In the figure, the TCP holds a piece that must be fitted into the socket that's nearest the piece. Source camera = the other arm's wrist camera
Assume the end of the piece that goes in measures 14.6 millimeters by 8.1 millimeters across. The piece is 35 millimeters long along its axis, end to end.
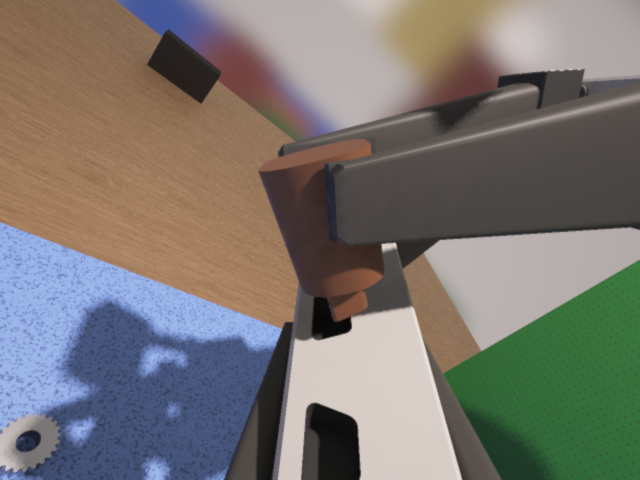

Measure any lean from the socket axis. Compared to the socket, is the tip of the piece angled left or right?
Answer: Right.
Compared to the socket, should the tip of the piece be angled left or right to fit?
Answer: Left.
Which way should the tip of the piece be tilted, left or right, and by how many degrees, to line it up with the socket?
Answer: Left, 14 degrees
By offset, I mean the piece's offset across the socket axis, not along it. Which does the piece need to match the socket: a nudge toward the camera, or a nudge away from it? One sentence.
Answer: It needs a nudge away from the camera.
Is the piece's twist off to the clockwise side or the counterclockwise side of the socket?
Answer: counterclockwise
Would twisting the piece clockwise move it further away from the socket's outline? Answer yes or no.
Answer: No
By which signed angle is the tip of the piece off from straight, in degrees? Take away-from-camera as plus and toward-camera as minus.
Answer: -11°
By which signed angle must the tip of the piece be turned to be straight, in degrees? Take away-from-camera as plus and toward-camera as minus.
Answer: +11°
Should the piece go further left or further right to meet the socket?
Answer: left
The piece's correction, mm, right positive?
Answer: -3.9 mm
